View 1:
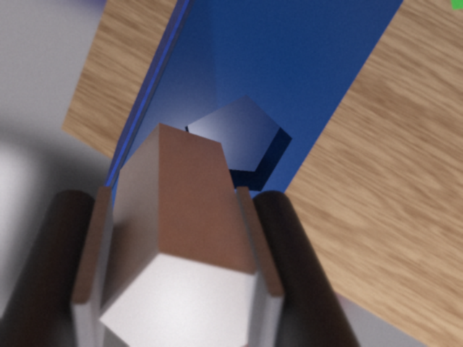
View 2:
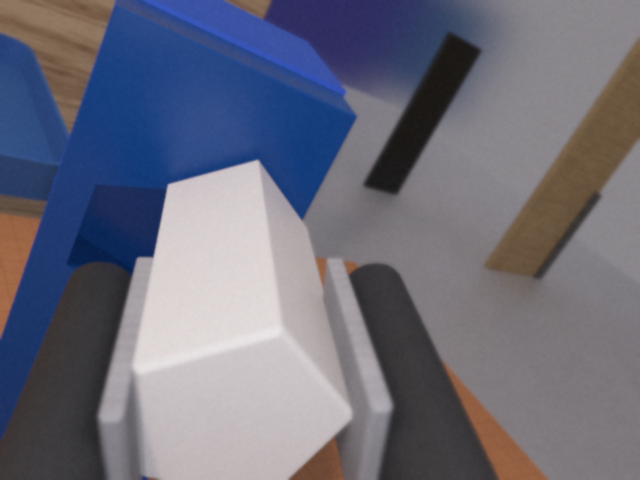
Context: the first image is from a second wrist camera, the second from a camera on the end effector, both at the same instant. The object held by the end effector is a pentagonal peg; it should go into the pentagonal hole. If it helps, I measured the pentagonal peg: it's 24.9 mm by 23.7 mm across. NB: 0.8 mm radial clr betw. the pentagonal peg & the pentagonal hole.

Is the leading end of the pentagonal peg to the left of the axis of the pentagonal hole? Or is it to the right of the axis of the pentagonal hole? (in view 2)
Right
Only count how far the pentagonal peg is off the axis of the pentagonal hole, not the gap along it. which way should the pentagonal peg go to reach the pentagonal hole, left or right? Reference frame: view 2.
left
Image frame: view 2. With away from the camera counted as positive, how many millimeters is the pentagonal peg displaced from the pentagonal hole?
-6 mm
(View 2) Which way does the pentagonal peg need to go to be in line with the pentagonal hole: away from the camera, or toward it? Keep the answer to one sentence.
It needs to go away from the camera.
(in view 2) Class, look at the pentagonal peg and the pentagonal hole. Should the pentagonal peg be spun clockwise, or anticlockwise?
clockwise
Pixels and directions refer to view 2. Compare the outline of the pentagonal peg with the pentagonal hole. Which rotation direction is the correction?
Clockwise
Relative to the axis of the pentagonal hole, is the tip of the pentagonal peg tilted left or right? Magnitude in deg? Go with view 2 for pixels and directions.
Right, 2°
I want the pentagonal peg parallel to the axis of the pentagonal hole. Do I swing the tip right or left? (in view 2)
Left
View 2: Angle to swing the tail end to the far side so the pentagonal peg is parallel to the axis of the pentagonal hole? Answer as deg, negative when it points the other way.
1
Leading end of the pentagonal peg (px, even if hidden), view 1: (175, 169)
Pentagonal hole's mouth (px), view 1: (236, 149)
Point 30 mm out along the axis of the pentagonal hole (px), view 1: (254, 214)
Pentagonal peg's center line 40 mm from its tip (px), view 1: (182, 281)
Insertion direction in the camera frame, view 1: [-0.10, -0.46, 0.88]
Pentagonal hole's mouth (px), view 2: (145, 246)
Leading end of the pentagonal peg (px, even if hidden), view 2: (232, 225)
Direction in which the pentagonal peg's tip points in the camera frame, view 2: [-0.14, -0.47, 0.87]
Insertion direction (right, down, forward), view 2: [-0.18, -0.48, 0.86]
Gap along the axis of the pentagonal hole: 2 mm
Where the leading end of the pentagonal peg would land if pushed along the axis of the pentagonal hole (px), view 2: (231, 220)
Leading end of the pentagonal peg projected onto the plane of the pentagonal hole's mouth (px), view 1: (175, 166)
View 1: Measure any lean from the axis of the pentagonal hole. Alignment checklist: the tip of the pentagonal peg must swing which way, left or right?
right
